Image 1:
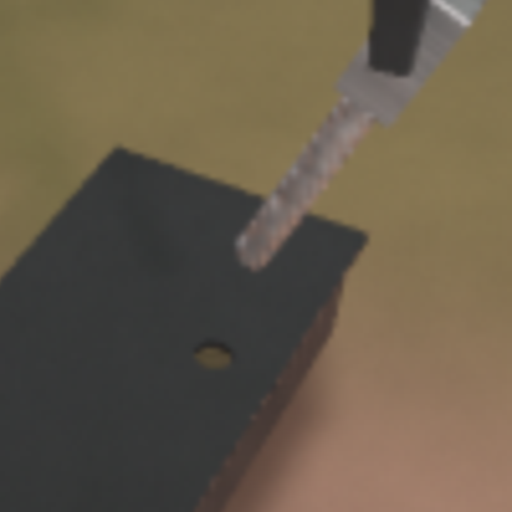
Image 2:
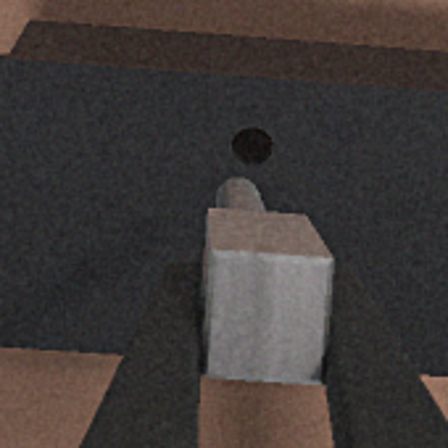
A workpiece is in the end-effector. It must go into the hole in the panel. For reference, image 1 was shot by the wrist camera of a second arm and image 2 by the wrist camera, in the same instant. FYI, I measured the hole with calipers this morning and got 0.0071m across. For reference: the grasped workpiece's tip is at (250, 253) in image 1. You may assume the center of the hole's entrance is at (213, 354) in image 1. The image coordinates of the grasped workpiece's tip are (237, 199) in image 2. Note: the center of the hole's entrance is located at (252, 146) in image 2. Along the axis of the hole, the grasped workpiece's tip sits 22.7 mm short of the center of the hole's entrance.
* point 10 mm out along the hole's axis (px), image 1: (219, 313)
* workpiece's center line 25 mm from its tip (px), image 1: (323, 156)
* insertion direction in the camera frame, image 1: [-0.02, 0.63, 0.77]
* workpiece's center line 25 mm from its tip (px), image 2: (246, 232)
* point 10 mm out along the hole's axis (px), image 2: (254, 175)
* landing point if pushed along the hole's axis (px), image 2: (234, 129)
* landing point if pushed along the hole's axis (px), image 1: (235, 349)

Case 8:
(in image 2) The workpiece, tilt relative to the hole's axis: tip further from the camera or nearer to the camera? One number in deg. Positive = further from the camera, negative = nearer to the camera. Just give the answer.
+21

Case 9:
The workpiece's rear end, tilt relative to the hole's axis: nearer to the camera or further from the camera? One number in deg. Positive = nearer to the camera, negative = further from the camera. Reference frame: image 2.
+21

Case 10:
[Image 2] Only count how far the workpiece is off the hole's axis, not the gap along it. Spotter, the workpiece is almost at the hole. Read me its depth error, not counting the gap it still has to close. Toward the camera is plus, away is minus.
+3.3 mm

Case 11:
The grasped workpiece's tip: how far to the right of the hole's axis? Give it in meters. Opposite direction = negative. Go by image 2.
-0.0028

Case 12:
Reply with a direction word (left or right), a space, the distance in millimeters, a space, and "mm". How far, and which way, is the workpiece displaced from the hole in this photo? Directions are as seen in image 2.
left 2.8 mm

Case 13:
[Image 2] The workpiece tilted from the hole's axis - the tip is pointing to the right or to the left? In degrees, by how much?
left, 2°

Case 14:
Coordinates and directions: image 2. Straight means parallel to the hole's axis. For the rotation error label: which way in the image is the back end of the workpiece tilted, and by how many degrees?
Right, 2°
